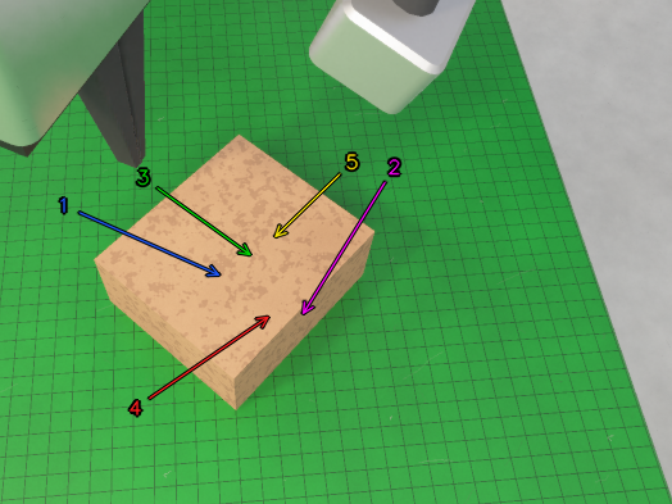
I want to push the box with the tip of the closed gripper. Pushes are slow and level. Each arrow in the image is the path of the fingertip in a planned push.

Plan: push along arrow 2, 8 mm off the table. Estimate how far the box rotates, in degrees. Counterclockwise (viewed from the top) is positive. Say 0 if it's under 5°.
-32

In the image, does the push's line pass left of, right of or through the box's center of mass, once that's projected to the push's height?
Right of it

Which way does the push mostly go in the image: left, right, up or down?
down

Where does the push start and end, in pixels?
From (385, 182) to (303, 313)
